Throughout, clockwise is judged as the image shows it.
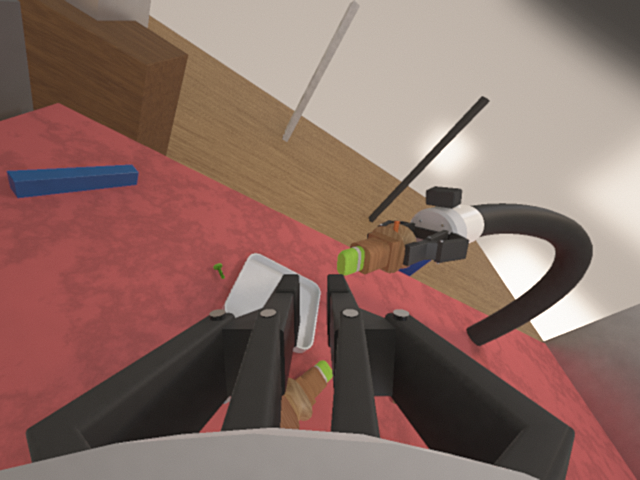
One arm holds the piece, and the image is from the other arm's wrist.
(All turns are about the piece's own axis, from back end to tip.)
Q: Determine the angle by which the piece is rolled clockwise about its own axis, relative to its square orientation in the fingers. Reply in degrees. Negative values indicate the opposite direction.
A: 5
